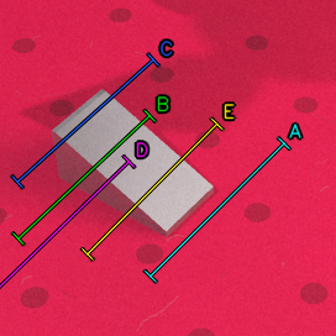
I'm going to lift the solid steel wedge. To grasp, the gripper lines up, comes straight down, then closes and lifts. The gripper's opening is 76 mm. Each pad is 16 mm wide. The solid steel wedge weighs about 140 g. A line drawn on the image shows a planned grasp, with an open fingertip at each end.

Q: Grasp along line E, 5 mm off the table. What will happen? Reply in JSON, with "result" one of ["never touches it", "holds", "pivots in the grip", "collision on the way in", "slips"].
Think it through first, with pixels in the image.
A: Open fingertips: [87, 254] and [217, 124]
Way in: clear.
The fingers overlap it by 9 mm from their tips.
Width at the pads: 26 mm
Once gripped, the pads press on it head-on.
Weight: about 140 g
Center of mass: [120, 161], 15 mm horizontally from the middle of where it's gripped
The pads can hold that.
Answer: {"result": "holds"}
